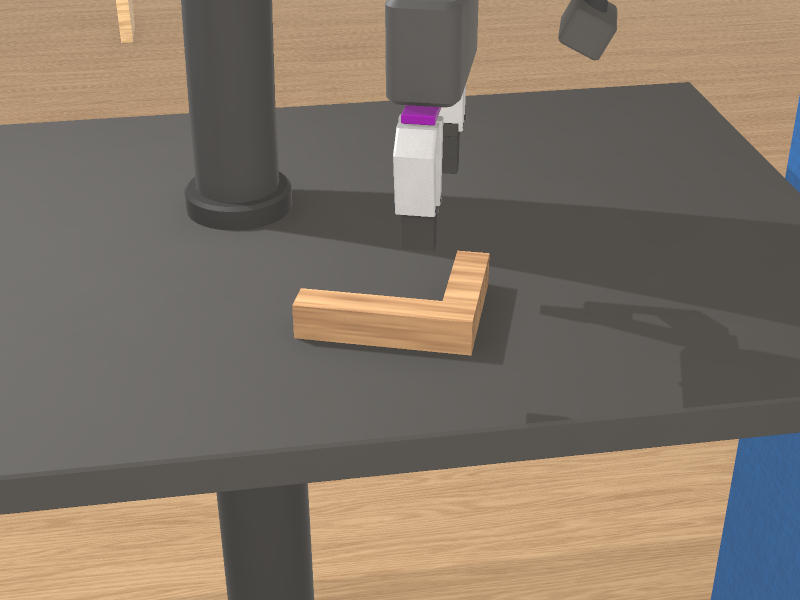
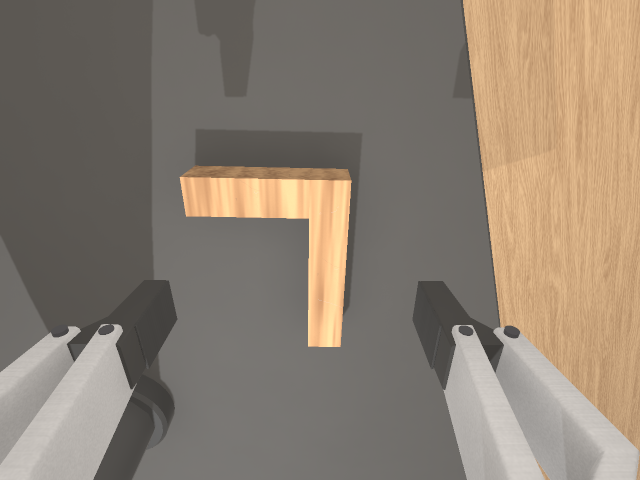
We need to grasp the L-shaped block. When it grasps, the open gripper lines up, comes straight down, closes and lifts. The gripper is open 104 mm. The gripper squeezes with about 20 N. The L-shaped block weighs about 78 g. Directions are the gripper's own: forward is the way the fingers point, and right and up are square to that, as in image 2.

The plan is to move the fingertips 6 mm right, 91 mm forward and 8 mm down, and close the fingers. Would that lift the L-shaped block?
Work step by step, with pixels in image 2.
Open fingertips: [235, 230] and [388, 230]
Their height above the table: 7 mm
Way in: clear.
The fingers overlap it by 20 mm from their tips.
Width at the pads: 23 mm
Once gripped, the pads press on it head-on.
Weight: about 78 g
Center of mass: [300, 238], 18 mm horizontally from the middle of where it's gripped
The pads can hold that.
Answer: Yes

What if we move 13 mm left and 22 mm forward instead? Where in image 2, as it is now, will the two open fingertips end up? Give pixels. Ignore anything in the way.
[163, 273] and [376, 274]

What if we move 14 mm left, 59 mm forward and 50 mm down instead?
[200, 309] and [360, 310]

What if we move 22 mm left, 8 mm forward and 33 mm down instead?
[146, 346] and [357, 346]

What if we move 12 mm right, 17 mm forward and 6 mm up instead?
[209, 267] and [432, 268]

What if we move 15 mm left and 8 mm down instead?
[142, 315] and [378, 316]

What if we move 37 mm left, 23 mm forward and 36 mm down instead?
[132, 328] and [327, 329]

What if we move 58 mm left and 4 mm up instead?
[34, 291] and [280, 292]

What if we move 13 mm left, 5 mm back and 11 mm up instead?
[130, 285] and [389, 286]
